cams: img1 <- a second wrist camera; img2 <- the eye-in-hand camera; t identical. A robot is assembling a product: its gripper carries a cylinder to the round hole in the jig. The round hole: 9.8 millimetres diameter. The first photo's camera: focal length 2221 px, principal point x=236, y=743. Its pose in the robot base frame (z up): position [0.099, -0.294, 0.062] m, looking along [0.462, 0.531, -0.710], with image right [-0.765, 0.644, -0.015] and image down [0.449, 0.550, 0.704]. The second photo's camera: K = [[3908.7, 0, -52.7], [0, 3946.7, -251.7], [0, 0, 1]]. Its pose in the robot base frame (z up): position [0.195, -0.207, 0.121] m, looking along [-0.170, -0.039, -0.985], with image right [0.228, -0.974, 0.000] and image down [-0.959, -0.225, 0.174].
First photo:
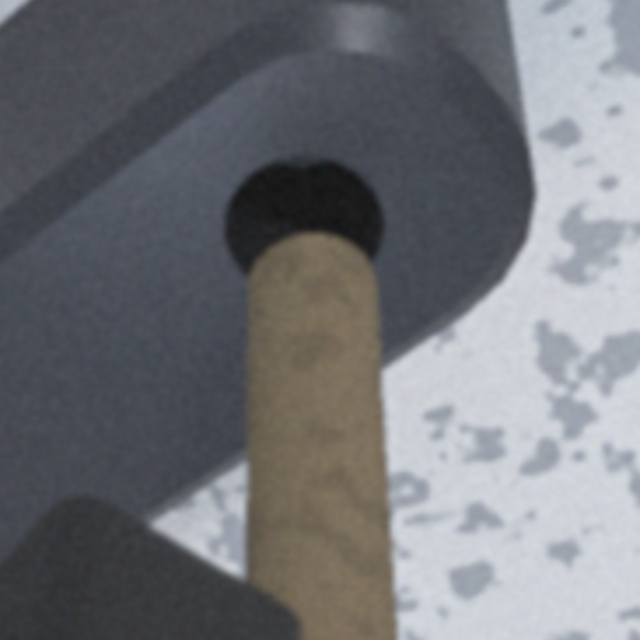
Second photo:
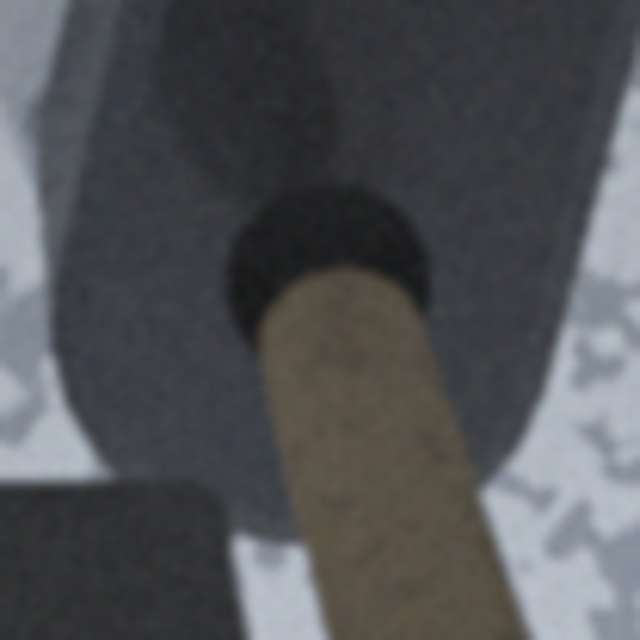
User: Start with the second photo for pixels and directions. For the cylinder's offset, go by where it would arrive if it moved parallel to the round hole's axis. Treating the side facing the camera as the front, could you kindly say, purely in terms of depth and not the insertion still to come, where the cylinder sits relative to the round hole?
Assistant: Behind it
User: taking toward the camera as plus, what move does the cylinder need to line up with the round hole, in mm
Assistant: +0.6 mm
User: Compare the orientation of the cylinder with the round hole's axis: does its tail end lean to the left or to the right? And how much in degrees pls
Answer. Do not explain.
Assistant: 0°
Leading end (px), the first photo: x=312, y=290
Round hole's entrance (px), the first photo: x=303, y=227
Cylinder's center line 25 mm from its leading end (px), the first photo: x=319, y=567
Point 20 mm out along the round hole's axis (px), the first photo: x=306, y=426
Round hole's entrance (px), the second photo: x=327, y=283
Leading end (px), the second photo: x=342, y=350
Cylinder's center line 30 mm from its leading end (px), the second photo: x=420, y=617
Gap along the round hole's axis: 7.6 mm
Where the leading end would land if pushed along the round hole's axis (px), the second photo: x=326, y=297
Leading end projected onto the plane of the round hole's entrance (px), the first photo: x=311, y=220
